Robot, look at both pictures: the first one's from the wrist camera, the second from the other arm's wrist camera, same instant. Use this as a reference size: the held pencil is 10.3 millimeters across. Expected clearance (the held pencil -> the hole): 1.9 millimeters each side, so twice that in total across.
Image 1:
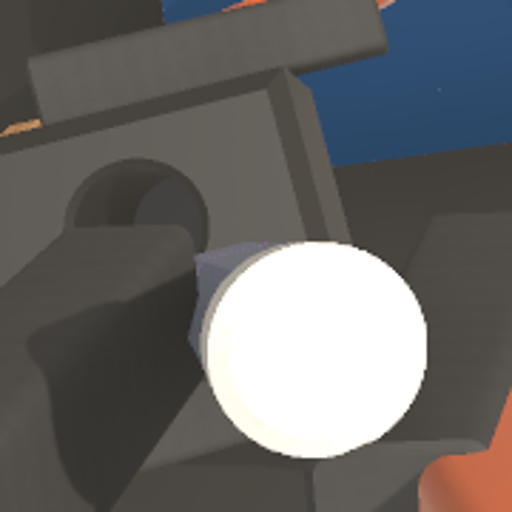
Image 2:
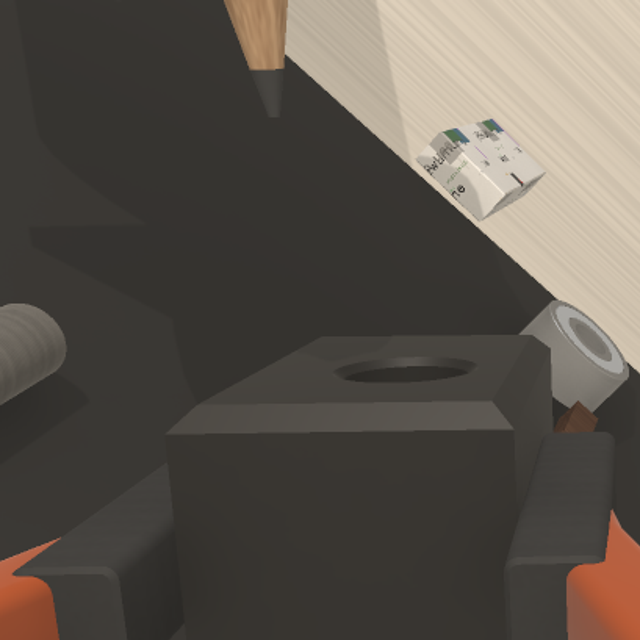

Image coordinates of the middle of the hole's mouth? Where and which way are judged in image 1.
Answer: (136, 228)
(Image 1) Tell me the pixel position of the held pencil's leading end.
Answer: (221, 290)
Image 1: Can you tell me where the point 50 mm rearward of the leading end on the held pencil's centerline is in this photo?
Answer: (248, 307)
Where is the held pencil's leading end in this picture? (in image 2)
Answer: (274, 117)
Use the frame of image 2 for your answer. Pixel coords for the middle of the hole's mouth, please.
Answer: (406, 369)
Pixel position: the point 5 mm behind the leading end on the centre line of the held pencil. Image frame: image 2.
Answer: (266, 64)
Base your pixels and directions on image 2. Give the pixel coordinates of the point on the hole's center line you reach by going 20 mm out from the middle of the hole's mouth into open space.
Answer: (396, 189)
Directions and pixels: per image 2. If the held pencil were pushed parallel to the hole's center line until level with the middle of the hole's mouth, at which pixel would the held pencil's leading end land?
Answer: (295, 388)
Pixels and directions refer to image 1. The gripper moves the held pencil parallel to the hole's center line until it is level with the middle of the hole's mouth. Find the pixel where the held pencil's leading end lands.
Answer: (249, 281)
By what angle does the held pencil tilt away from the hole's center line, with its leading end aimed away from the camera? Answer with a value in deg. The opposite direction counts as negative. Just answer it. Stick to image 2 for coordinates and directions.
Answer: 7.9
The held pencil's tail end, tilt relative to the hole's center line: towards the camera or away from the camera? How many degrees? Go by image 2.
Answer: towards, 7.9°
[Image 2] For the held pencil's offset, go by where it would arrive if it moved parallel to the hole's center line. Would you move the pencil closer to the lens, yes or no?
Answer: No
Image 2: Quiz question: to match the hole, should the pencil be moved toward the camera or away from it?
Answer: Away from it
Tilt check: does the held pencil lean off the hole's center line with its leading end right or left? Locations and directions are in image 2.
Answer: right
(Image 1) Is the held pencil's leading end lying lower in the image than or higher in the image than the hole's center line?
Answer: lower
